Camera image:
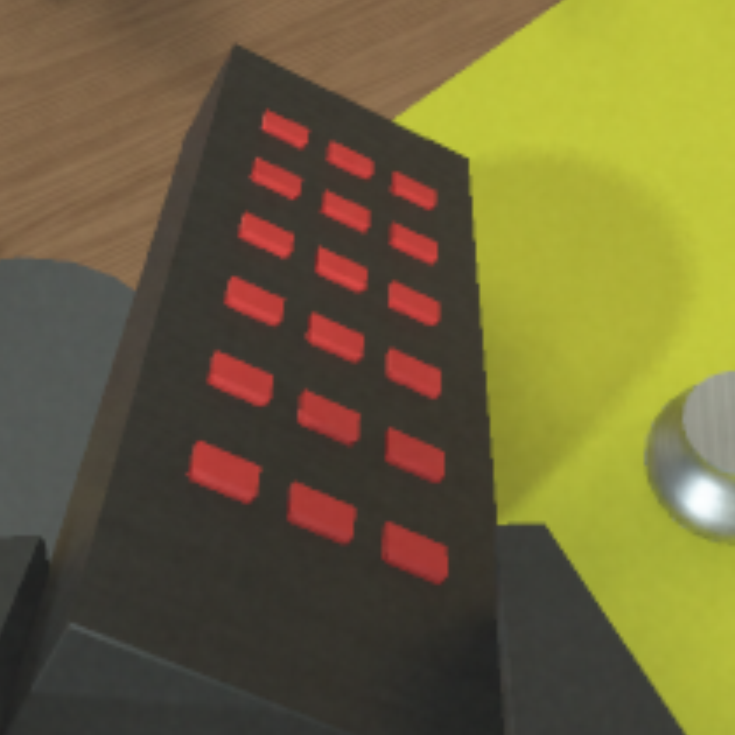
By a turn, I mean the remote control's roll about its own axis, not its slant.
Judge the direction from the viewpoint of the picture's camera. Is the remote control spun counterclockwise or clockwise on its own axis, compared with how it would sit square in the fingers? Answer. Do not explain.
clockwise

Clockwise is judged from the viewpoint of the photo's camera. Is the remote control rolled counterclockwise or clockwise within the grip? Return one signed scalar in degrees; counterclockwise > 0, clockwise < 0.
-29
